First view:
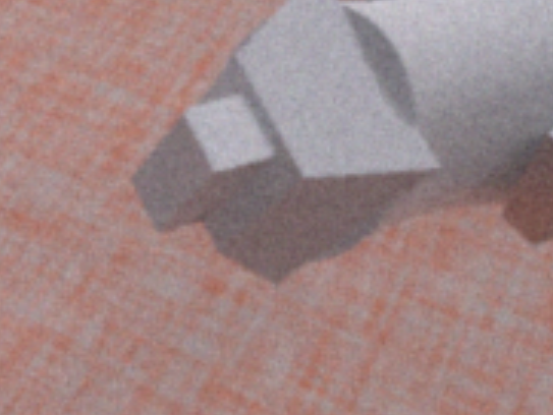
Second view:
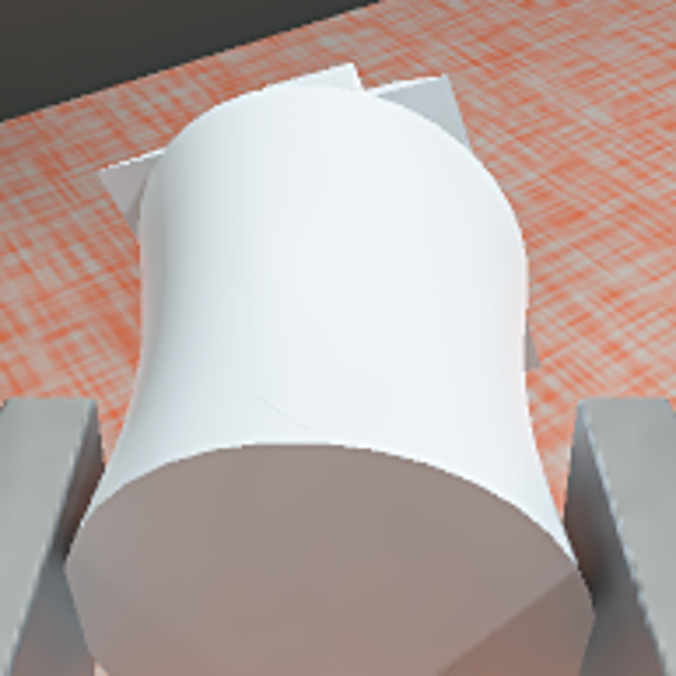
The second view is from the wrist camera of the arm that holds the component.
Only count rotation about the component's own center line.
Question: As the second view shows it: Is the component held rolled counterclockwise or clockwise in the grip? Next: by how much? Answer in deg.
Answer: Counterclockwise, 18.5°
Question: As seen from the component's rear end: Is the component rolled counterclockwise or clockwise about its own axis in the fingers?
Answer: Counterclockwise
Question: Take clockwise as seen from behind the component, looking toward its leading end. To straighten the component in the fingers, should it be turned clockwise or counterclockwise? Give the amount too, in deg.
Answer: Clockwise, 18.5°
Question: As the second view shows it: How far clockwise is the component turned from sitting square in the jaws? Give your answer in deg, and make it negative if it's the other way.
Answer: -18.5
